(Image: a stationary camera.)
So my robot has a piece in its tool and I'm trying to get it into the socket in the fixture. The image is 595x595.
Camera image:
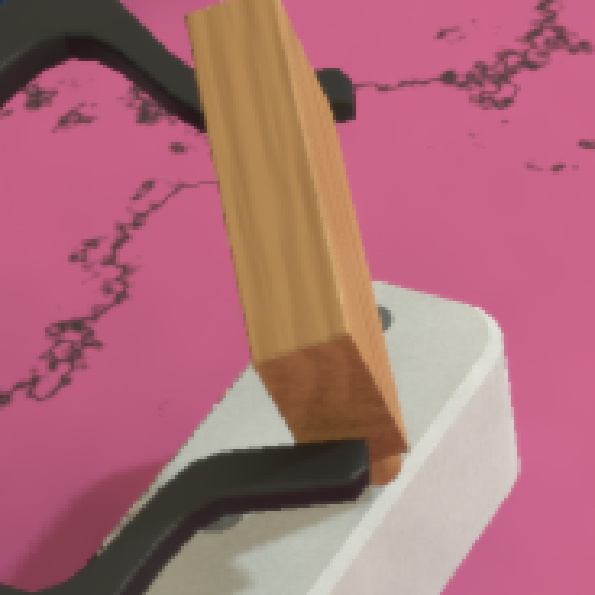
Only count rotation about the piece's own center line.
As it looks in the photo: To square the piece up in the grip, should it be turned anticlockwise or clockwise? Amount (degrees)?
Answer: 7.3° clockwise
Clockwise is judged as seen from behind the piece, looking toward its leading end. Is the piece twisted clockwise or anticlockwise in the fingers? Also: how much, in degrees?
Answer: 7.3° anticlockwise
